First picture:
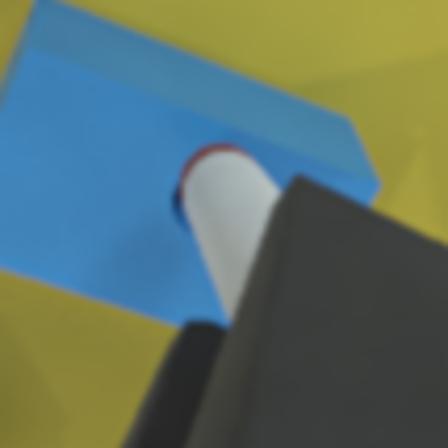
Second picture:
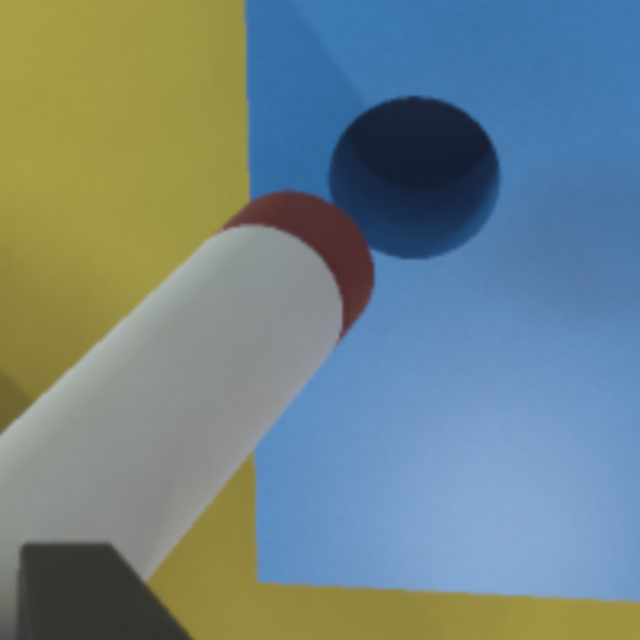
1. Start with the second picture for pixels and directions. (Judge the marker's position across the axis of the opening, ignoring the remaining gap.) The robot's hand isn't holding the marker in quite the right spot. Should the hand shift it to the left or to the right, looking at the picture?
It should shift it to the right.
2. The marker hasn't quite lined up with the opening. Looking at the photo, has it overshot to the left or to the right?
It has overshot to the left.
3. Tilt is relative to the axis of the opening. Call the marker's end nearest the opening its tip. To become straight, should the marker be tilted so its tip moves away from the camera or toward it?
It should be tilted so its tip moves away from the camera.
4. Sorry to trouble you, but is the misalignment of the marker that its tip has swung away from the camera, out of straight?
No
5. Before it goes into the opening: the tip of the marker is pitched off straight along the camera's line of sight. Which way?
Toward the lens
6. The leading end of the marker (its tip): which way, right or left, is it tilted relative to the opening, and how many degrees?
Right, 13°
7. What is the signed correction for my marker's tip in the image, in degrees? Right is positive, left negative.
-13°
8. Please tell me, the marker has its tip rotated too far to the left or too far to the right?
Too far to the right.
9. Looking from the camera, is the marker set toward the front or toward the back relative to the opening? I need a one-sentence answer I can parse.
It is set toward the back.
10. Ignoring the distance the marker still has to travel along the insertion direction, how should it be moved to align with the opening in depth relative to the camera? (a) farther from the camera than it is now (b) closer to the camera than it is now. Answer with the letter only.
b
